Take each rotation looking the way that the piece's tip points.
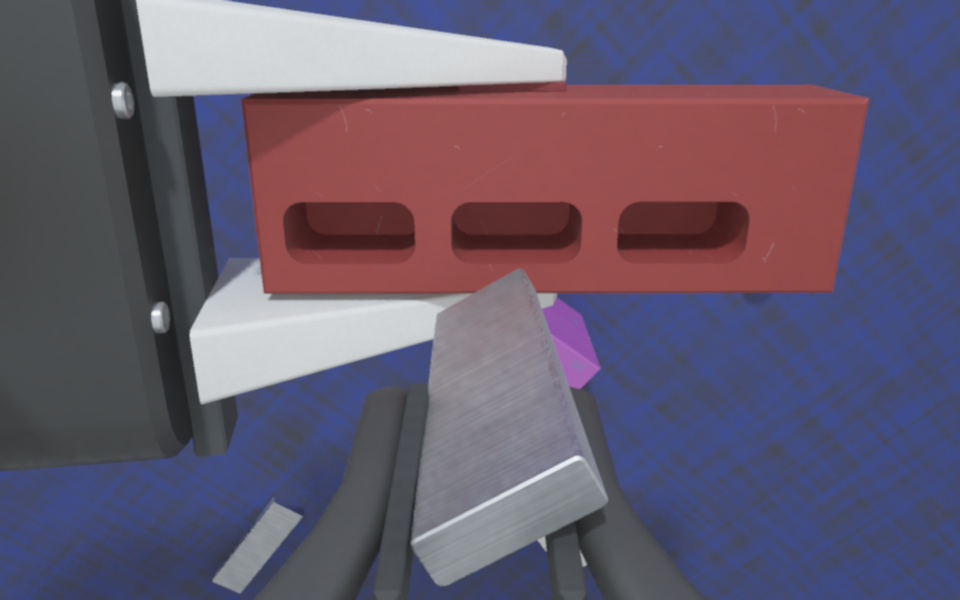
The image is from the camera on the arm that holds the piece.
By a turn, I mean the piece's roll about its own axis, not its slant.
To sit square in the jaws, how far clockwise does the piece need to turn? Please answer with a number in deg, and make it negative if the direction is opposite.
29.7
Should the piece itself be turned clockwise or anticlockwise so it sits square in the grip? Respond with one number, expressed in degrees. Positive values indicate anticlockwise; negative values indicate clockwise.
-29.7
